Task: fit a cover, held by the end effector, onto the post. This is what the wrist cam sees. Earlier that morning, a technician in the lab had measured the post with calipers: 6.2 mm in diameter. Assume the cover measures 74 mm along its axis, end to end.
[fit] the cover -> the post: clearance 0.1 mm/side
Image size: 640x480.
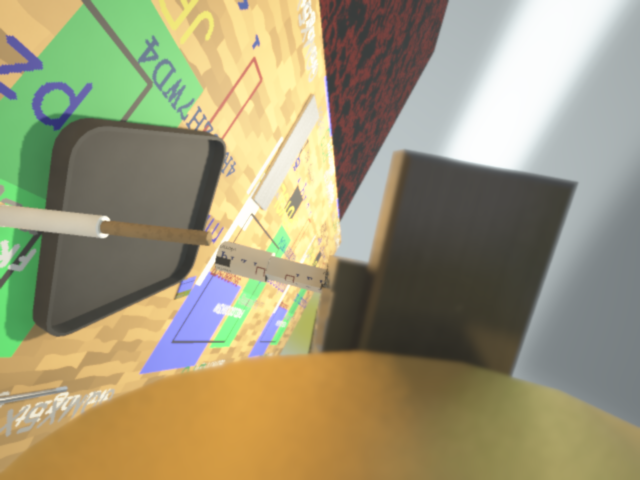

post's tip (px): (209, 238)
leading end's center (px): (221, 255)
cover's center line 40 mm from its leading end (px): (310, 278)
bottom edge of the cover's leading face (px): (217, 270)
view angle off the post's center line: 68°
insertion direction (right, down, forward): [-0.99, -0.11, 0.09]
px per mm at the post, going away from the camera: 0.9
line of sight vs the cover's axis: 71°
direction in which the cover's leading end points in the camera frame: [-0.97, -0.24, 0.09]
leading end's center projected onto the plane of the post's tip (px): (209, 253)
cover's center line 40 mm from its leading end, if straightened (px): (313, 265)
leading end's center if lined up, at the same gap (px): (221, 240)

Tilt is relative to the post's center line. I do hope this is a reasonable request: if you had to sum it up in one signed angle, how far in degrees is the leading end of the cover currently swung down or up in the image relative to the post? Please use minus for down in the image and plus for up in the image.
+8°

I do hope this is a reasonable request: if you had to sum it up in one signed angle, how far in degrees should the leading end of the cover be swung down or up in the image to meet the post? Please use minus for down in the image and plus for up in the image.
-8°

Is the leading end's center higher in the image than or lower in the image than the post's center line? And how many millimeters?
lower, 6.3 mm

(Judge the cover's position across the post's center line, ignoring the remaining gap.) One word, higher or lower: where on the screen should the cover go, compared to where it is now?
higher

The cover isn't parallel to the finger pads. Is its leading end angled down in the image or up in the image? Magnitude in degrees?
up, 2°

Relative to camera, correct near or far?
Near

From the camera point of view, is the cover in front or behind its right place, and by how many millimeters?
Behind, 2.1 mm
